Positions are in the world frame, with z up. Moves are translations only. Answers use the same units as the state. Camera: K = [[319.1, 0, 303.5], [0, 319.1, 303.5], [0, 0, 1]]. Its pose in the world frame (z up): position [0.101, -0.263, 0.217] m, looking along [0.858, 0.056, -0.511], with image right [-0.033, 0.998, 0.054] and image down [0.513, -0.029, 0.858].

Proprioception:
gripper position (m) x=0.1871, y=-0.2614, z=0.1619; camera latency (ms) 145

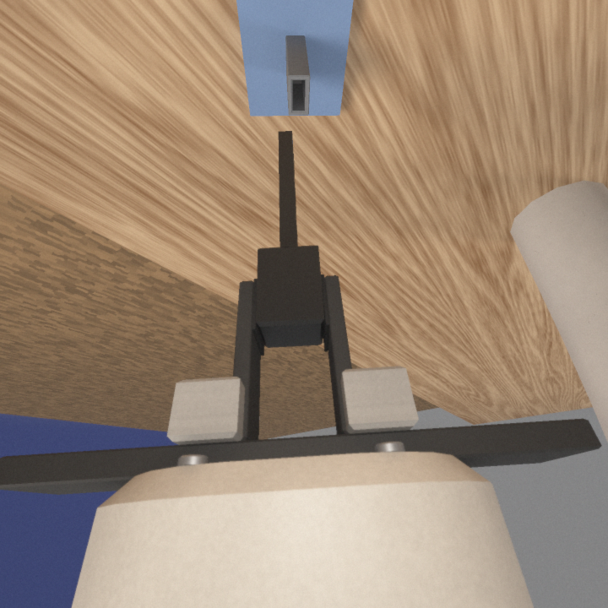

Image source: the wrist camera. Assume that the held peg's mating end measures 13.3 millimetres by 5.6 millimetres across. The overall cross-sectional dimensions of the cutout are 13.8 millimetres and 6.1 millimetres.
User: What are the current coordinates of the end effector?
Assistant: x=0.1871, y=-0.2614, z=0.1619

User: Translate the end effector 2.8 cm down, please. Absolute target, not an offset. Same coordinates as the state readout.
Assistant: x=0.1871, y=-0.2614, z=0.1339

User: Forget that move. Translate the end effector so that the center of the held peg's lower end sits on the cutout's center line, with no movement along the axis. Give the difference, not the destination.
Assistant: x=0.0002, y=0.0070, z=0.0000

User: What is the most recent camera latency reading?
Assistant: 145 ms
